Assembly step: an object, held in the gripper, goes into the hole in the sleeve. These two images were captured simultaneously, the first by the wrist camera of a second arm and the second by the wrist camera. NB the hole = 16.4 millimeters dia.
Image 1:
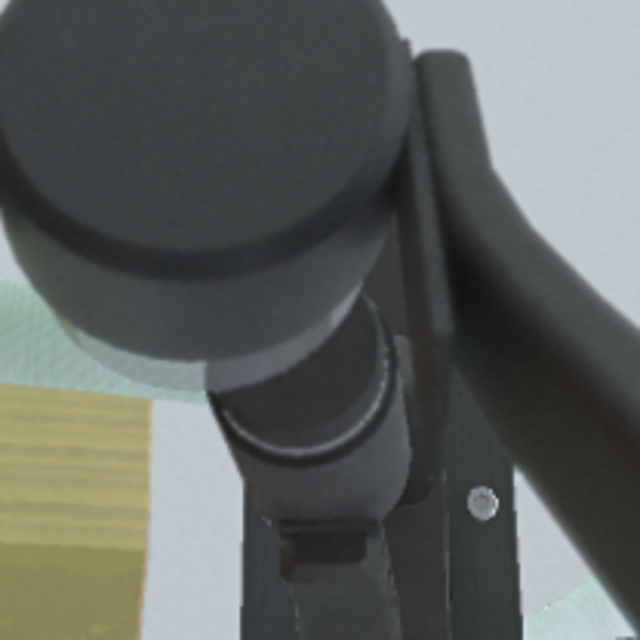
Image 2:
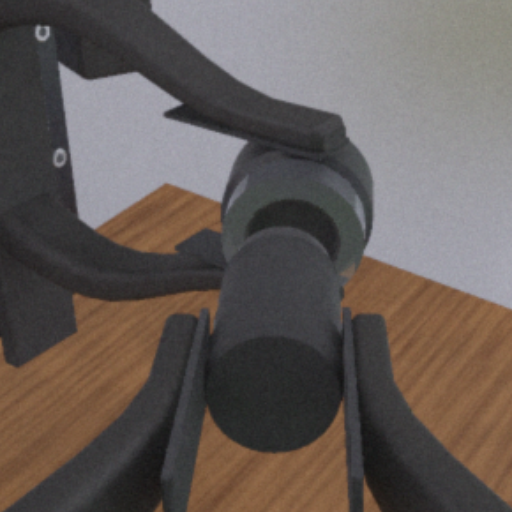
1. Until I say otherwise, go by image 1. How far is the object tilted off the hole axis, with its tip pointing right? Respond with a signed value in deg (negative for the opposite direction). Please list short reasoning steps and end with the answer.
Tip at [294, 345]
30 mm back along its center line: [321, 440]
If it were straight, that would be at [288, 459]
The difference has a component of 33.3 px right
At about 9.57 px/mm, that's 33.3 / 9.57 = 3.5 mm
Its rear end leans asin(3.5 / 30) = 7° that way, so its tip points left
Answer: -7

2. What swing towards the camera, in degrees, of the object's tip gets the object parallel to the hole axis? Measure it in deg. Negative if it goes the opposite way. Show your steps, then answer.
Tip at [294, 345]
30 mm back along its center line: [321, 440]
If it were straight, that would be at [288, 459]
The difference has a component of 17.0 px away from the camera
At about 9.47 px/mm, that's 17.0 / 9.47 = 1.8 mm
Its rear end leans asin(1.8 / 30) = 3° that way, so its tip points towards the camera
Answer: -3
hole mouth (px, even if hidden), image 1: [201, 228]
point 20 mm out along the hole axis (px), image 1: [206, 329]
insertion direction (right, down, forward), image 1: [0.04, -0.60, -0.80]
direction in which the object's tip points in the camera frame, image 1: [-0.08, -0.55, -0.83]
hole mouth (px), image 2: [292, 241]
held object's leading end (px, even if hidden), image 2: [282, 271]
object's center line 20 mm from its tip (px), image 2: [278, 328]
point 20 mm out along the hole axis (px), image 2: [282, 299]
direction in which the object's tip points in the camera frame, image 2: [0.00, -0.36, 0.93]
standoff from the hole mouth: 24.3 mm
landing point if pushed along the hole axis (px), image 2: [294, 204]
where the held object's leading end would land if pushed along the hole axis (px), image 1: [300, 224]

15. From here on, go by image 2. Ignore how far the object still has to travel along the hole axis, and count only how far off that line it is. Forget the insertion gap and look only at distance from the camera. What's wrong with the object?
Too close to the camera.
